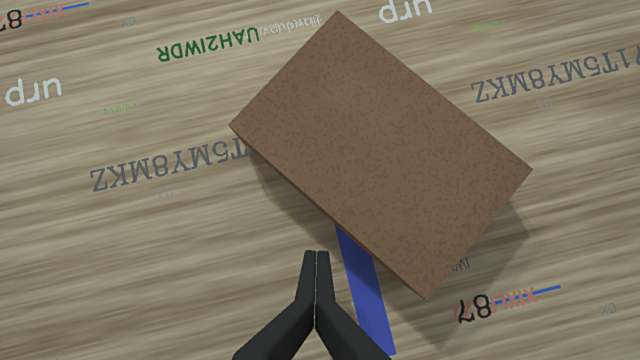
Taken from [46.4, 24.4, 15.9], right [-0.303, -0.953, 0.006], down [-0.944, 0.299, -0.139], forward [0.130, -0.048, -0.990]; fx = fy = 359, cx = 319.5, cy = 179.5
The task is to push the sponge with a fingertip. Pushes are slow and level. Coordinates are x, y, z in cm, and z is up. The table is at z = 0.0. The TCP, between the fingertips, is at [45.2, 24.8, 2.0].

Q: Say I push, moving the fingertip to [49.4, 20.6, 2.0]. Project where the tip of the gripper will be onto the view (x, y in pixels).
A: [384, 127]

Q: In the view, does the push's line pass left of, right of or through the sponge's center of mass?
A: Through it

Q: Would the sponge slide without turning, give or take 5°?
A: Yes
